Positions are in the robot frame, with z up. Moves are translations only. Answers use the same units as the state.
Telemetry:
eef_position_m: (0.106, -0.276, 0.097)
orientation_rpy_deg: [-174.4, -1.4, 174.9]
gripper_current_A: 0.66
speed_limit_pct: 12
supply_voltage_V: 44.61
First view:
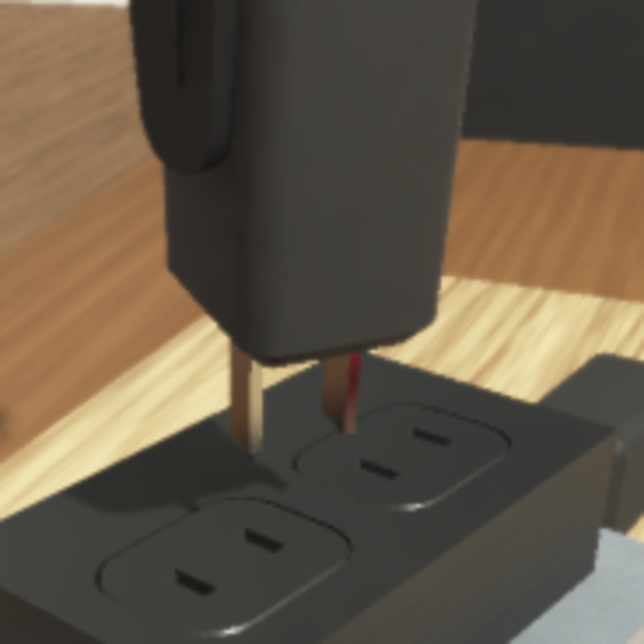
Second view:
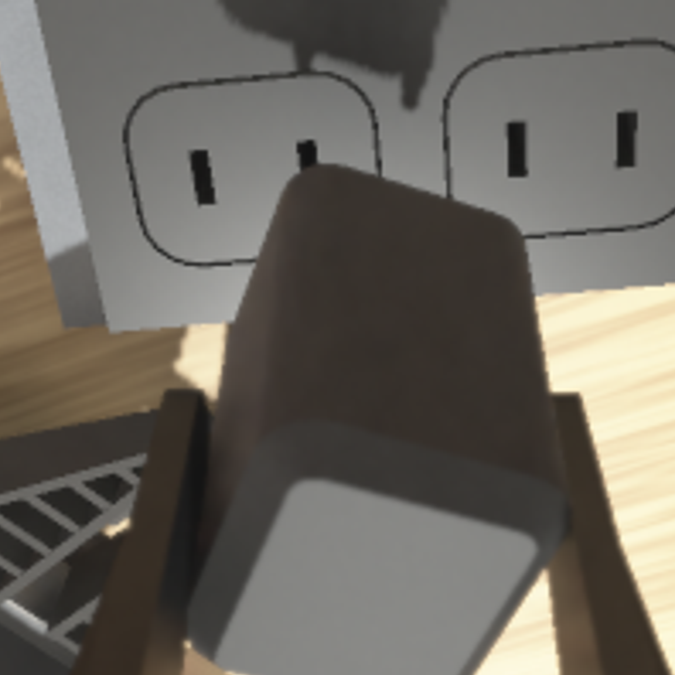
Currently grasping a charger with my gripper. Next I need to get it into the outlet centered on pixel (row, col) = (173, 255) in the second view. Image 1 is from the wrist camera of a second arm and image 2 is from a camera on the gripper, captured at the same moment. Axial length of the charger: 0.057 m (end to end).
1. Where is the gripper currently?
(0.106, -0.276, 0.097)
